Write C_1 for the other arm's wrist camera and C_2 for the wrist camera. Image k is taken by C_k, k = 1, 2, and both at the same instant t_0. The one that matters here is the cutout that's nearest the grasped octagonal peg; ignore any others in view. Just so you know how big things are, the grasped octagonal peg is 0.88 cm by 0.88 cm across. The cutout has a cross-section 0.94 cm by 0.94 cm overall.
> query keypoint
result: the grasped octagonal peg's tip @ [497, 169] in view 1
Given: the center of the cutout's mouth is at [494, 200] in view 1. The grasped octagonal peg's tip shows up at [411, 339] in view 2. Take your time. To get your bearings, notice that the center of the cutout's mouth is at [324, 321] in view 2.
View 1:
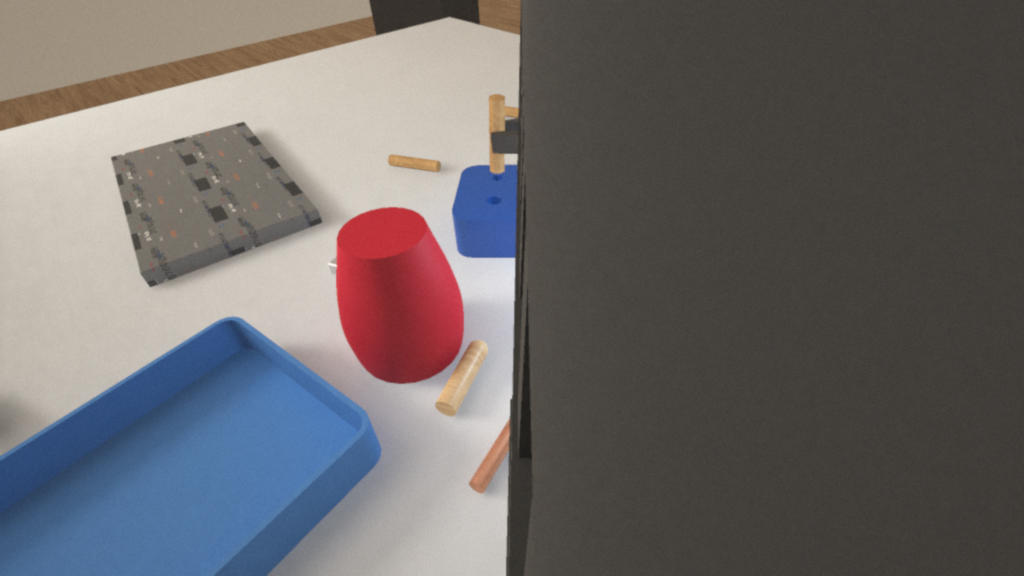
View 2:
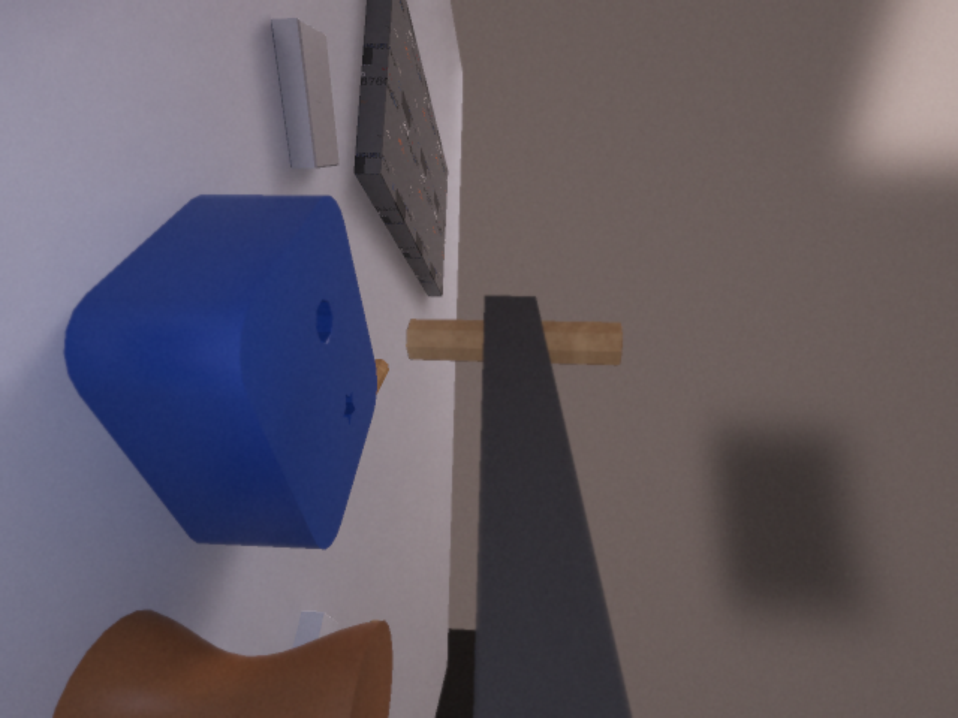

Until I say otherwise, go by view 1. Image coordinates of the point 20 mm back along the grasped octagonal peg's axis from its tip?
[497, 139]
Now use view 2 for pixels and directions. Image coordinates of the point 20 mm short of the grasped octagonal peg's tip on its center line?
[501, 341]
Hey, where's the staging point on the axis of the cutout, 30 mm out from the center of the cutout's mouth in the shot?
[458, 323]
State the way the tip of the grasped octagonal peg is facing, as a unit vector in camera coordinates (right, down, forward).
[-0.99, -0.03, 0.14]
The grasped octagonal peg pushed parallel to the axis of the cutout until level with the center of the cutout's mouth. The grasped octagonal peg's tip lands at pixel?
[323, 337]
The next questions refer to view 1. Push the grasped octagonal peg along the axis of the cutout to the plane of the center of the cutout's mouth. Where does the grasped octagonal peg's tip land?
[499, 198]
